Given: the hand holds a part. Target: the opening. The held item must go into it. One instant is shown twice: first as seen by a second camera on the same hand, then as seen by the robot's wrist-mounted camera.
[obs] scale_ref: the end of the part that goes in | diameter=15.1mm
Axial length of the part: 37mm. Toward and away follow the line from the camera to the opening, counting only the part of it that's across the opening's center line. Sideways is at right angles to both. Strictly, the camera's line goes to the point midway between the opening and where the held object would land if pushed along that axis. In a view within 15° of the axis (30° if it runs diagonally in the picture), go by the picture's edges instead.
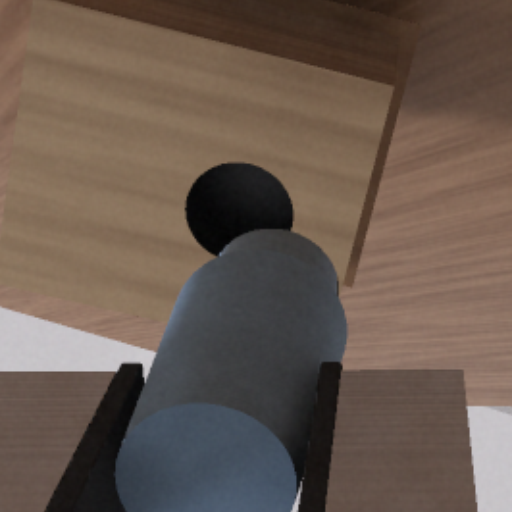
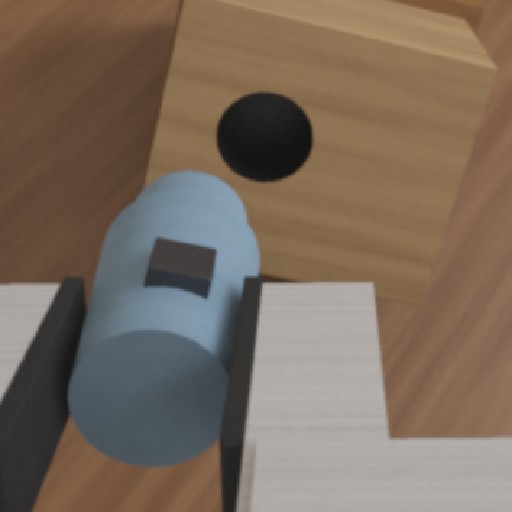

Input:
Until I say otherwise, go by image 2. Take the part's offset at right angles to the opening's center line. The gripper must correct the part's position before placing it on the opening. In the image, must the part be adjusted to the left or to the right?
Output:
To the right
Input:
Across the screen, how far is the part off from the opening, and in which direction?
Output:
8.3 mm to the left
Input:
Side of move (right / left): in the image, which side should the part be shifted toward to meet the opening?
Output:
Right
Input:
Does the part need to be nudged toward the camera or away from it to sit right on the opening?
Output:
Toward it
